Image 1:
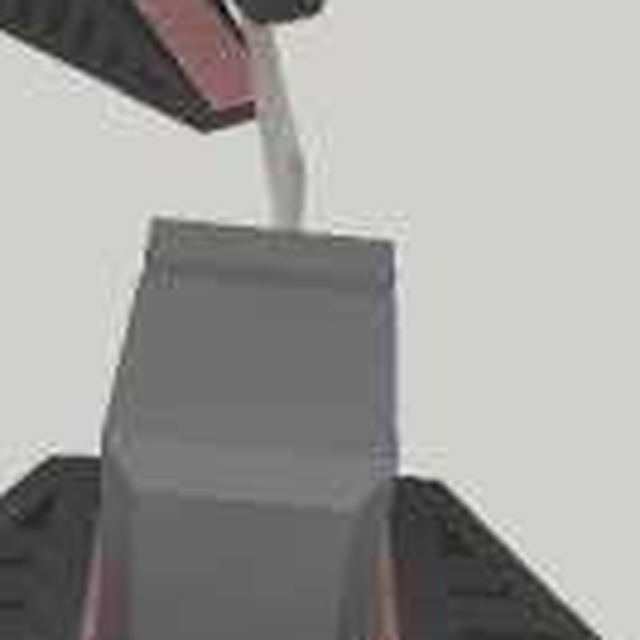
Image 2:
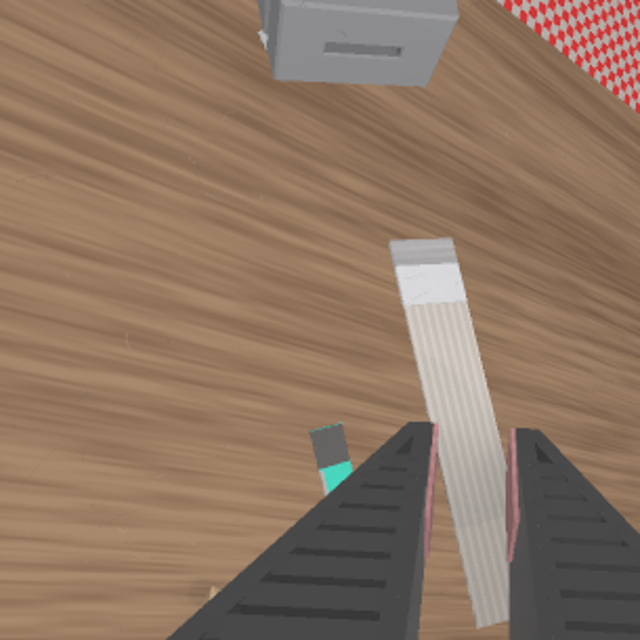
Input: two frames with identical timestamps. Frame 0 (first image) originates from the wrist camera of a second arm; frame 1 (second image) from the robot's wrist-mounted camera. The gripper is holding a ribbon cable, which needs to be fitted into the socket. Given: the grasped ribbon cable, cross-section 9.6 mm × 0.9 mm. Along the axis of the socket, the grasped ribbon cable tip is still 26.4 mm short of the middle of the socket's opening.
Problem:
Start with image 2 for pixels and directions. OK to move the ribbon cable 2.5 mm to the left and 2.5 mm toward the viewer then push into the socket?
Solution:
No. Swing the ribbon cable's tail end 9.0° away from the viewer, pivoting on its tip. Then make that move, and guide it straight in.
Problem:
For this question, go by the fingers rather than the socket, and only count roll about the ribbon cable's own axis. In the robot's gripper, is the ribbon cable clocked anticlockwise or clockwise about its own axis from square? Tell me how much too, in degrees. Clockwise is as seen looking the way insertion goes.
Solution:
17.2° clockwise
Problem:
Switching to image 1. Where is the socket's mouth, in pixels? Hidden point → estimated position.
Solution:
(260, 381)
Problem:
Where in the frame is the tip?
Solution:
(294, 227)
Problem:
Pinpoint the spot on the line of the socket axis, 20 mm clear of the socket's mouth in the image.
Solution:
(276, 230)
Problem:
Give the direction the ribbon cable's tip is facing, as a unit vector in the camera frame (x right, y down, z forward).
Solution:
[0.09, 0.71, -0.70]
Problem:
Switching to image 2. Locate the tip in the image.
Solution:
(420, 240)
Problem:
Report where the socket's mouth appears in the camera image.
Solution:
(364, 51)
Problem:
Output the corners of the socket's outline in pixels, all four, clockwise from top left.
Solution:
(326, 43), (402, 48), (399, 58), (324, 54)
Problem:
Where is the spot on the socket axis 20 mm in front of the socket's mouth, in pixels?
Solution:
(393, 193)
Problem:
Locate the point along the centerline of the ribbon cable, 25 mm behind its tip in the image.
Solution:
(458, 402)
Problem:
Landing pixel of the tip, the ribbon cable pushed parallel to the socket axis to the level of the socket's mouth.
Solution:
(383, 59)
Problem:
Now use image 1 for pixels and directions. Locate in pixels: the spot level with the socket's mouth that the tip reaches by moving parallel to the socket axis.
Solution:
(277, 420)
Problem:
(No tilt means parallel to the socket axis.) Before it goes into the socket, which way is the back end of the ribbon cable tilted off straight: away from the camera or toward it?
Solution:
The back end is tilted 1.7° toward the camera.
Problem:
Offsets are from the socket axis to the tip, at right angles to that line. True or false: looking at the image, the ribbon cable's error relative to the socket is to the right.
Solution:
True
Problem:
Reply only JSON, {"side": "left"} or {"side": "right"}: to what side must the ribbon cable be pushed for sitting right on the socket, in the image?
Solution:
{"side": "left"}
